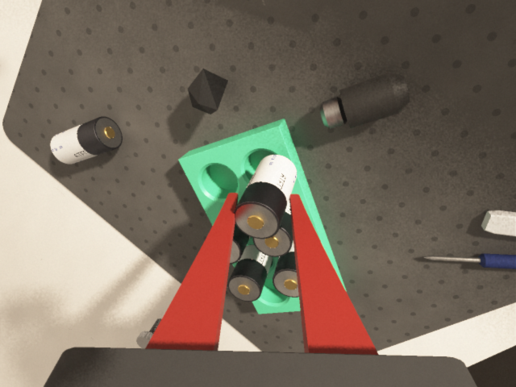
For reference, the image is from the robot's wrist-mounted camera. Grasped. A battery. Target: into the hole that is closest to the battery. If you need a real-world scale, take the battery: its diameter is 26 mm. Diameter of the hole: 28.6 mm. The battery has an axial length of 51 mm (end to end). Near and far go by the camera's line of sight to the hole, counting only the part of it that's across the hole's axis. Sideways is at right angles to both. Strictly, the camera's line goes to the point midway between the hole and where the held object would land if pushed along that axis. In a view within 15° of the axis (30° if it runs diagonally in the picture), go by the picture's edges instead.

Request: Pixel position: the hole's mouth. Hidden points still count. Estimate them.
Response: (263, 170)
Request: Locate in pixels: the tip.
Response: (277, 171)
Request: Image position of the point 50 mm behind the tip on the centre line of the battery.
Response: (255, 221)
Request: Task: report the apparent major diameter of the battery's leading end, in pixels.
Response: 39 px
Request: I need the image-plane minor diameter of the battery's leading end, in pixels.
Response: 32 px
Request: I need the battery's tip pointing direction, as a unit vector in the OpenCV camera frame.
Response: [0.28, -0.58, 0.76]
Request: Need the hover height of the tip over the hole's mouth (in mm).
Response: 7 mm
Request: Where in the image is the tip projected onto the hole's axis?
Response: (260, 174)
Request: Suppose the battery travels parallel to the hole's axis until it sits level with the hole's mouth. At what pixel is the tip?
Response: (279, 167)
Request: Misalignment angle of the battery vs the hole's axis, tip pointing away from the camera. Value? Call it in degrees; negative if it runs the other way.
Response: -8
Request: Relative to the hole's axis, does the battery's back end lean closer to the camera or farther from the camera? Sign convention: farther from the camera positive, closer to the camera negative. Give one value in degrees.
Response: 8
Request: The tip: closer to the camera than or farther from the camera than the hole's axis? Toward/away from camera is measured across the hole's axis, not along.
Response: closer
